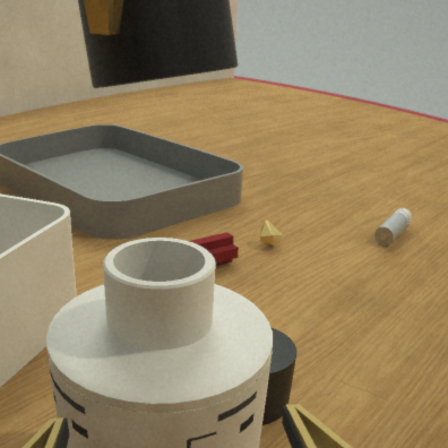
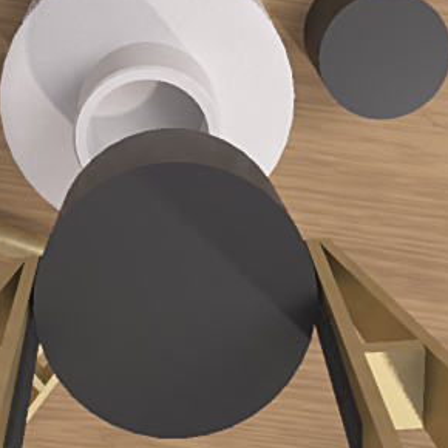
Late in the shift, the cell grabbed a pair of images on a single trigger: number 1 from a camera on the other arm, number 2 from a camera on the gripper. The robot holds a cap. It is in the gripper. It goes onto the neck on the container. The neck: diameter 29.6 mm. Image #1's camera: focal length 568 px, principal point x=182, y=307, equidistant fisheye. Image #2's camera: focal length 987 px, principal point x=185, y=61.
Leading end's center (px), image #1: x=165, y=75
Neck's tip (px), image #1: x=159, y=259
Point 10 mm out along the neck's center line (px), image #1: x=159, y=224
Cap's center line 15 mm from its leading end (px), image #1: x=156, y=15
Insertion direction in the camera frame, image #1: [-0.02, 0.86, 0.52]
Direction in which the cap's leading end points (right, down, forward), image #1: [0.14, 0.89, 0.42]
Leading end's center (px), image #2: x=171, y=242
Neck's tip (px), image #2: x=147, y=138
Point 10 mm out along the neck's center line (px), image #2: x=148, y=157
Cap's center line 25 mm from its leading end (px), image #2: x=175, y=296
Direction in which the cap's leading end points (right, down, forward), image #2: [-0.03, -0.09, 1.00]
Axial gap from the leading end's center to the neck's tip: 47.4 mm
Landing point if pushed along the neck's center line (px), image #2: x=165, y=134
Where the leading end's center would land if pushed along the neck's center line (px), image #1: x=164, y=254

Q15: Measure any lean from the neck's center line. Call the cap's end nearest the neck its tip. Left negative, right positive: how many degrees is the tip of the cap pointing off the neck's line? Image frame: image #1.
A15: 9°

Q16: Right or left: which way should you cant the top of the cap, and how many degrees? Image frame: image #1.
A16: Right, 9 degrees

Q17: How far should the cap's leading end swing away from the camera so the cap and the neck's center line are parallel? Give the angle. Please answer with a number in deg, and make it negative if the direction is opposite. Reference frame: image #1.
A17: 6

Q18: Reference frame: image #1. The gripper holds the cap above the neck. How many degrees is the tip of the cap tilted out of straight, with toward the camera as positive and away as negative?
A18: +6°

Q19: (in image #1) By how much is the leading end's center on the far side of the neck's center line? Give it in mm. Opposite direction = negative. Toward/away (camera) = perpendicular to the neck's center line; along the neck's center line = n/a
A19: 3.3

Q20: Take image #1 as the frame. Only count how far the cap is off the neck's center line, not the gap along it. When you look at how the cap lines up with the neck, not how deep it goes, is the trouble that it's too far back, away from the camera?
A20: Yes
